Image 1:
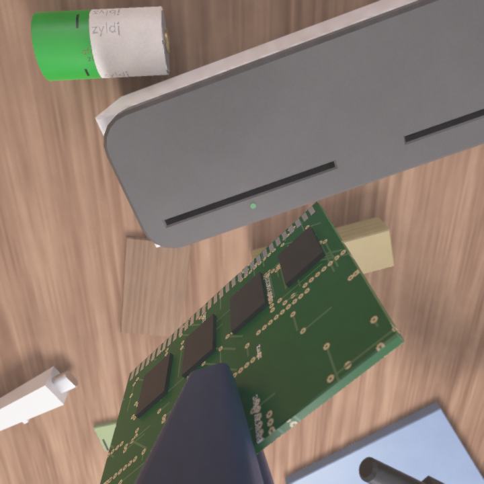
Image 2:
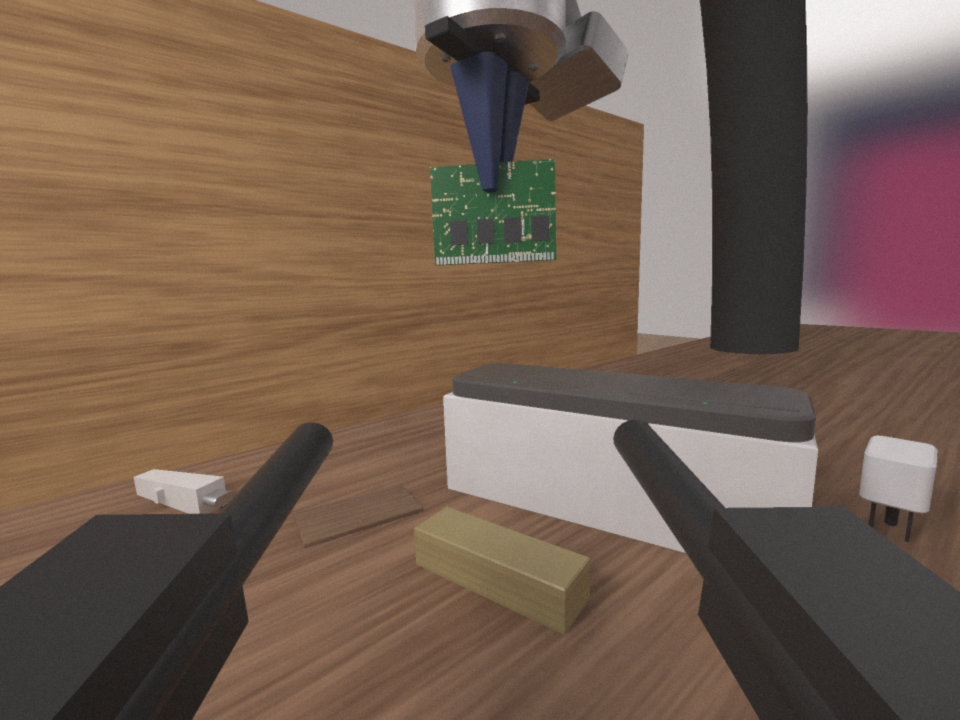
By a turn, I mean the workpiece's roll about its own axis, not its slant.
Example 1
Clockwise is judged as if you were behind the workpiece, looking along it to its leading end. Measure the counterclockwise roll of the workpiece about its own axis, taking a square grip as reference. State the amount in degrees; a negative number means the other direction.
26
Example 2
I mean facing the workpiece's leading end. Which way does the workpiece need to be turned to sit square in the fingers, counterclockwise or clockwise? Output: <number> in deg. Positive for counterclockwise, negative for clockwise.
26
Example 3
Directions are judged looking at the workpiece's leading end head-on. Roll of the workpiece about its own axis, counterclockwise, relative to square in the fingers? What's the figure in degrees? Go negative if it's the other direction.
-26
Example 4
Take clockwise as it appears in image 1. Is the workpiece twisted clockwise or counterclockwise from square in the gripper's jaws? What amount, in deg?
counterclockwise, 26°
